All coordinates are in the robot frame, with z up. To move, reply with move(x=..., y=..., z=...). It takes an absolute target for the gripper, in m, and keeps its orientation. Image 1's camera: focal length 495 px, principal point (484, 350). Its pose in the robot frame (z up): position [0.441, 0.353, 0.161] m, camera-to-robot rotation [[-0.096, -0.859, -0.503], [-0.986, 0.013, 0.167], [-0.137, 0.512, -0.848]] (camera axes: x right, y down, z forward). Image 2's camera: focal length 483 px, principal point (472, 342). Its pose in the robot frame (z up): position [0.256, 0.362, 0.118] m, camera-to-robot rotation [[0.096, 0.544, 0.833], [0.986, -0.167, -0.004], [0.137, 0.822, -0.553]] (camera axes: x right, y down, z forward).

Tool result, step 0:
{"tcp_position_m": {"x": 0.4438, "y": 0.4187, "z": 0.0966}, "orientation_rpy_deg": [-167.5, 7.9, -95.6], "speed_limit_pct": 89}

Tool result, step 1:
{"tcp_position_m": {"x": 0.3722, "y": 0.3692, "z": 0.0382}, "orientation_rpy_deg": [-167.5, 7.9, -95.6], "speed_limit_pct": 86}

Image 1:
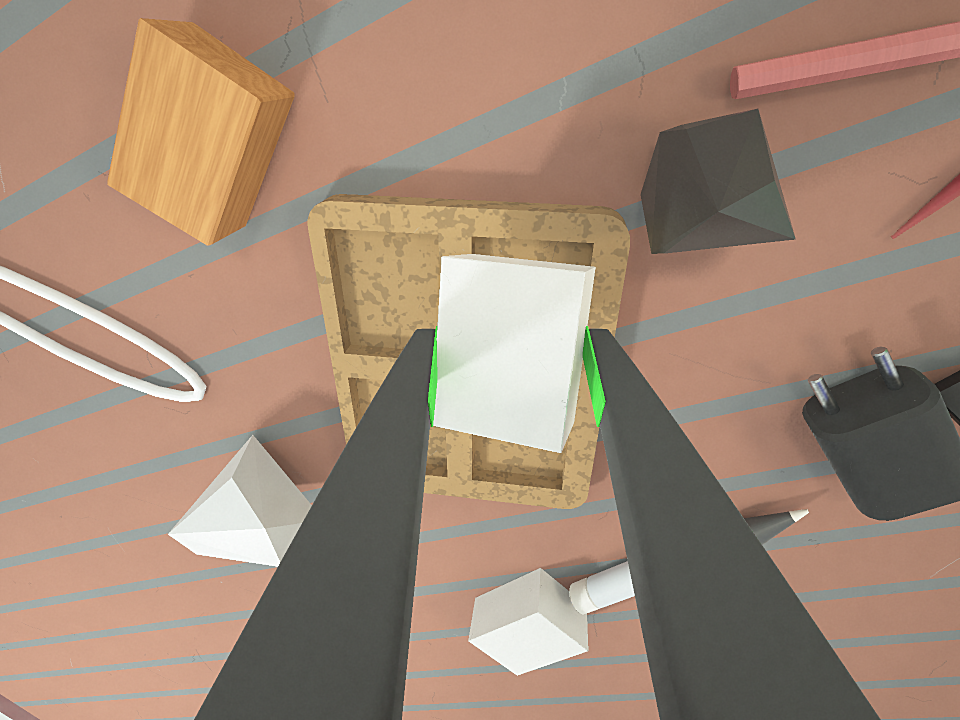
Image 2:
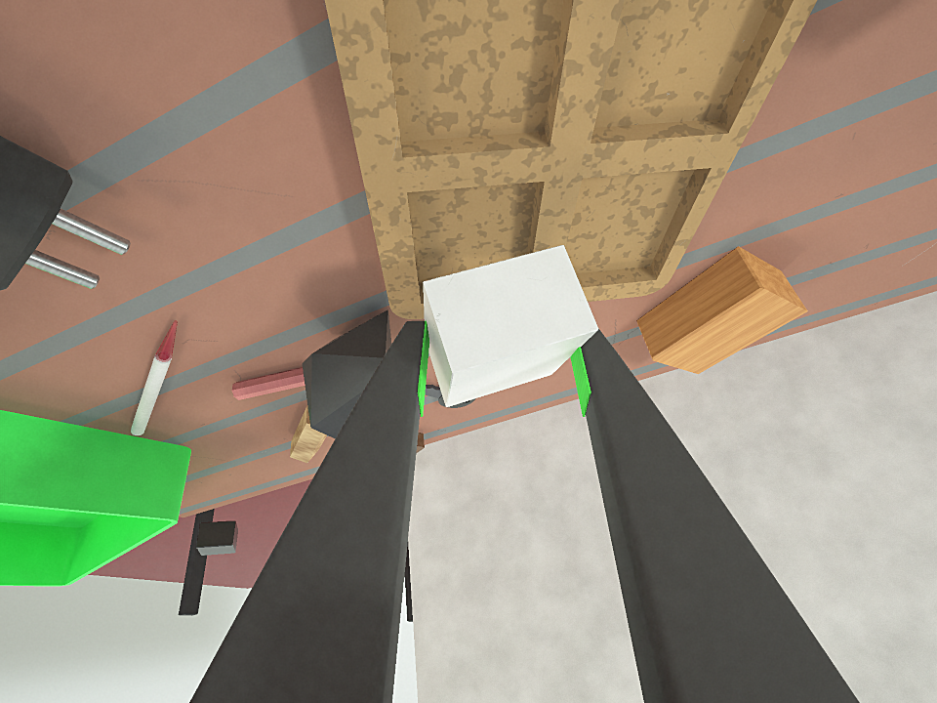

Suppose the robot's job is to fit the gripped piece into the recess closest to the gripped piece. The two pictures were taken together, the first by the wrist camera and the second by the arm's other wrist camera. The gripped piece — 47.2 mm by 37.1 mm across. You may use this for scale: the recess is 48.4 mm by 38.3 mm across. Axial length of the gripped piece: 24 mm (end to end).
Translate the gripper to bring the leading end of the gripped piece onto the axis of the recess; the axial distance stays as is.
move(x=0.3723, y=0.3692, z=0.0382)
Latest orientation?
[-167.5, 7.9, -95.6]
